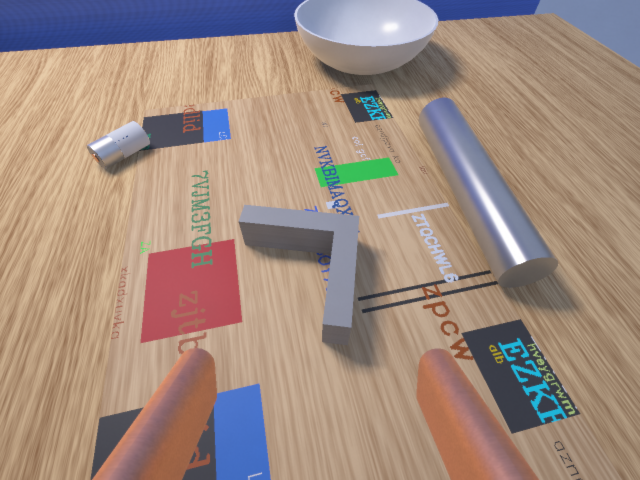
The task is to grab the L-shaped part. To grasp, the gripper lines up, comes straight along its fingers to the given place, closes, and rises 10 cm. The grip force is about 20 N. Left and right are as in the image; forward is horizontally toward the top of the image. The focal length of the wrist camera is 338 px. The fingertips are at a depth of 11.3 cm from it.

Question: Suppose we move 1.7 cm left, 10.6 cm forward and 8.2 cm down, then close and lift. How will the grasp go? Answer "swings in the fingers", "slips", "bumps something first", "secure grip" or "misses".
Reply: bumps something first

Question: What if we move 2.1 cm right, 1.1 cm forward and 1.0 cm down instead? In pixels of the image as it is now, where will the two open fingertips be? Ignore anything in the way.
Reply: (283, 355) and (460, 356)
